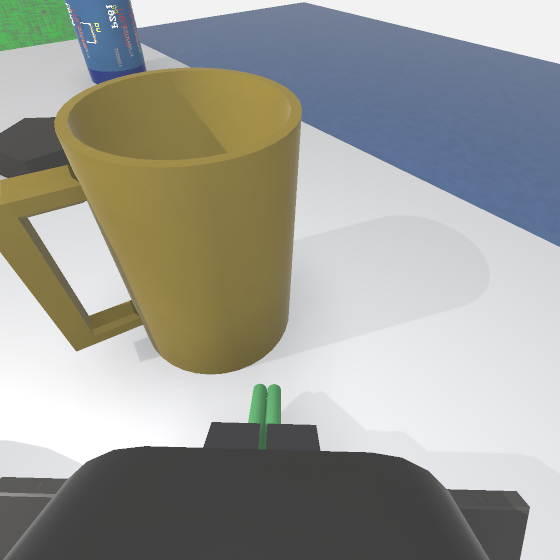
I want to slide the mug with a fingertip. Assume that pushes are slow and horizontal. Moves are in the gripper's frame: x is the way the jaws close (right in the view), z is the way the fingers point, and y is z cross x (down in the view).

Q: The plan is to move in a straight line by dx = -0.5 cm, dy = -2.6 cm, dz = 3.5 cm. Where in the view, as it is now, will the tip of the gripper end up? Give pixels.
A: [260, 322]

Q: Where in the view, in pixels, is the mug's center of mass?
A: [194, 250]

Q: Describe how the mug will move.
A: It slides, and turns counterclockwise by about 20° (seen from above).

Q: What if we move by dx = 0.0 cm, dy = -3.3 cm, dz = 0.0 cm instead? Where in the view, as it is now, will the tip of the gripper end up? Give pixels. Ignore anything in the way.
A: [268, 332]

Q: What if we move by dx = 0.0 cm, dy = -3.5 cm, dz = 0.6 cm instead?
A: [269, 323]

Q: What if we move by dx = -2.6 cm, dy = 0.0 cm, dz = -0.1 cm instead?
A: [201, 410]
